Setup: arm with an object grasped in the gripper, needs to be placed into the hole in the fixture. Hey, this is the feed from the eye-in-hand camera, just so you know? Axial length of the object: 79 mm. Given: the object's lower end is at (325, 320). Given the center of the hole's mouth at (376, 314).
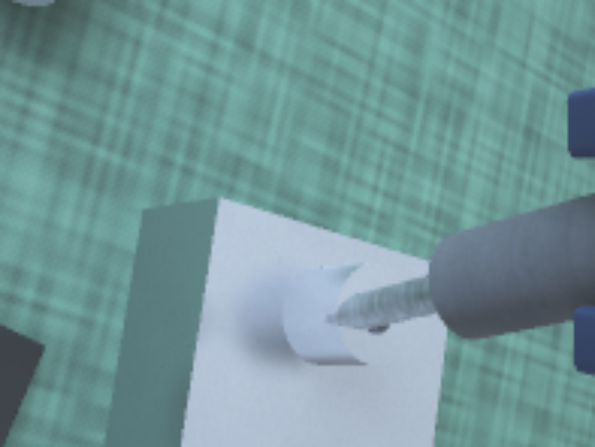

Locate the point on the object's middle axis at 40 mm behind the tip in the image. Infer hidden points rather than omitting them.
(532, 270)
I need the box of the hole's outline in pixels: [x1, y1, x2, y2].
[360, 293, 392, 335]
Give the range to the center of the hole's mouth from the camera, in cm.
19.8 cm
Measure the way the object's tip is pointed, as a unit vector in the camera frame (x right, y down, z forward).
[-0.66, 0.16, 0.73]
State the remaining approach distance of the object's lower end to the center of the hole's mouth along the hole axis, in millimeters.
1.1 mm
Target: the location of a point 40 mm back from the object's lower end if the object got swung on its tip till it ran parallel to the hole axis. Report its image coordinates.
(535, 314)
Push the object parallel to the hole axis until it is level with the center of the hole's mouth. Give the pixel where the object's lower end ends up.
(321, 320)
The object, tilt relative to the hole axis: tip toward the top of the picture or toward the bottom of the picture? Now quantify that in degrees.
down, 7.7°
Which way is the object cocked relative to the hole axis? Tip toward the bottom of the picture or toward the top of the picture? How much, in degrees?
down, 7.7°
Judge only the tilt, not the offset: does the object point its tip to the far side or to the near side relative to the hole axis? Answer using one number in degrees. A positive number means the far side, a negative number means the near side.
-0.2
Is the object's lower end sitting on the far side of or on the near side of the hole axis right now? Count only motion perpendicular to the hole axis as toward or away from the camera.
near side
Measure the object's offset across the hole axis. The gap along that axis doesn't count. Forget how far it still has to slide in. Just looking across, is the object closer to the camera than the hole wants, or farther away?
closer
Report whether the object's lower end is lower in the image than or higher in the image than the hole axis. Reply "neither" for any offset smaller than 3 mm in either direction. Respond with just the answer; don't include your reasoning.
neither
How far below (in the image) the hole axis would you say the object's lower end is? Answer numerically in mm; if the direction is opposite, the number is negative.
0.7
